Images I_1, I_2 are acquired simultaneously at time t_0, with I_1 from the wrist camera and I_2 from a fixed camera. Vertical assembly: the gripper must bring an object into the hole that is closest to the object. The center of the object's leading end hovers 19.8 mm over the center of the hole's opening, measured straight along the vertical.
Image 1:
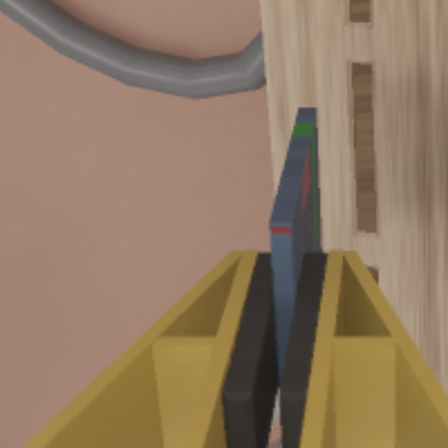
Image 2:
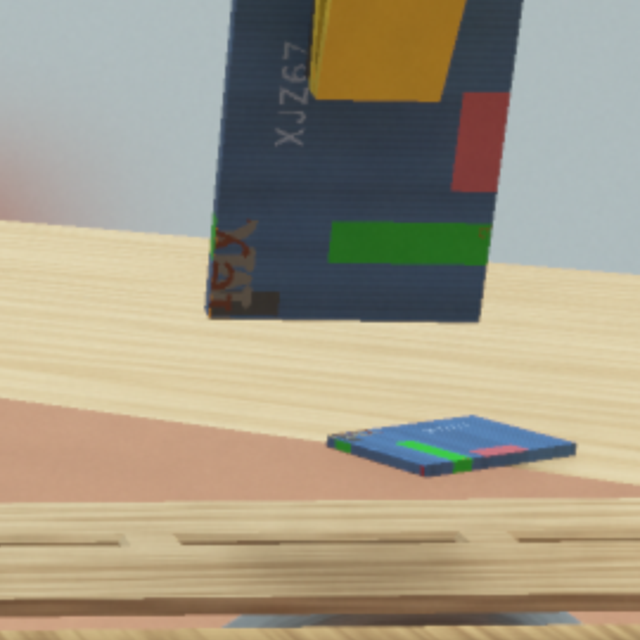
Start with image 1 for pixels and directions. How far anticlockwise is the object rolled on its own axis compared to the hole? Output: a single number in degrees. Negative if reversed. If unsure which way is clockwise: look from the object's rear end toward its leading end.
-1

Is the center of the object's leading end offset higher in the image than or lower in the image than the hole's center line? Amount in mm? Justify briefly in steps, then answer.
Leading end at (311, 202), hole at (363, 152)
Gap along the axis ≈ 19.8 mm
Pushed straight in, it lands at (358, 142)
Its miss has a component of 9.9 px toward the top of the picture
Scale that way ≈ 6.86 px/mm
Offset = 9.9 / 6.86 = 1.4 mm
Answer: 1.4 mm higher

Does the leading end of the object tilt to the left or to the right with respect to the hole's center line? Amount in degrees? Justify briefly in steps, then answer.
Leading end at (311, 202)
30 mm back along its center line: (288, 328)
If it were straight, that would be at (213, 328)
The difference has a component of 72.5 px to the right
At about 9.81 px/mm, that's 72.5 / 9.81 = 7.4 mm
Its rear end leans asin(7.4 / 30) = 14° that way, so its leading end points to the left
Answer: 14° left

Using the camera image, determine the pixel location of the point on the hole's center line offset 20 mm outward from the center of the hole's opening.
(317, 214)

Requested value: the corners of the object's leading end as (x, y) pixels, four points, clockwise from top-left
(298, 106), (316, 106), (323, 290), (306, 290)

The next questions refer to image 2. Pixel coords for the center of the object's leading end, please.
(341, 317)

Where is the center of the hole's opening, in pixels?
(320, 538)

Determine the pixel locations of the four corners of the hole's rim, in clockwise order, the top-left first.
(179, 535), (453, 532), (462, 541), (184, 543)

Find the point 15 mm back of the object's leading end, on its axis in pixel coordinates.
(359, 158)

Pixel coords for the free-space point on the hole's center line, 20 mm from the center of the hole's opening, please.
(326, 316)

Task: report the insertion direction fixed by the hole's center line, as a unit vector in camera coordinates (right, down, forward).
[0.00, 0.99, 0.15]

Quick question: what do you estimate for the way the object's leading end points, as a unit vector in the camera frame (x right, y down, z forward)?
[-0.03, 0.92, 0.38]

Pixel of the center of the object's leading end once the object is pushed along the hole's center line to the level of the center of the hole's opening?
(334, 535)

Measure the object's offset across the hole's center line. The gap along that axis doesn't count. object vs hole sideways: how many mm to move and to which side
1.2 mm, left
